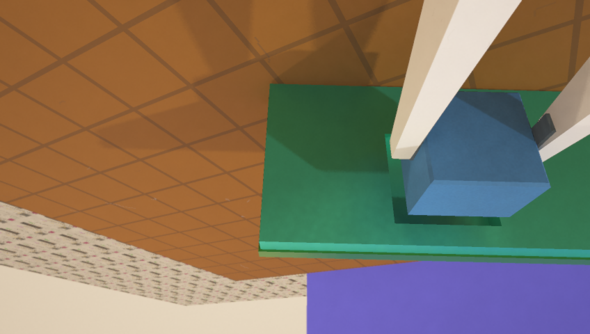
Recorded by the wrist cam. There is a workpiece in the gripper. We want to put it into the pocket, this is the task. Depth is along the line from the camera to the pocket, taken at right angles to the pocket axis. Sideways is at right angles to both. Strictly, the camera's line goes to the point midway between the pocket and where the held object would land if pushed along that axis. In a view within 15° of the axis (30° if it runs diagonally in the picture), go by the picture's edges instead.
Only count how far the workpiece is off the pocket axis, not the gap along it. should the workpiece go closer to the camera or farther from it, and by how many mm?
farther from the camera, 4.3 mm
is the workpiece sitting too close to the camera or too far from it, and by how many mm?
too close to the camera, 4.3 mm
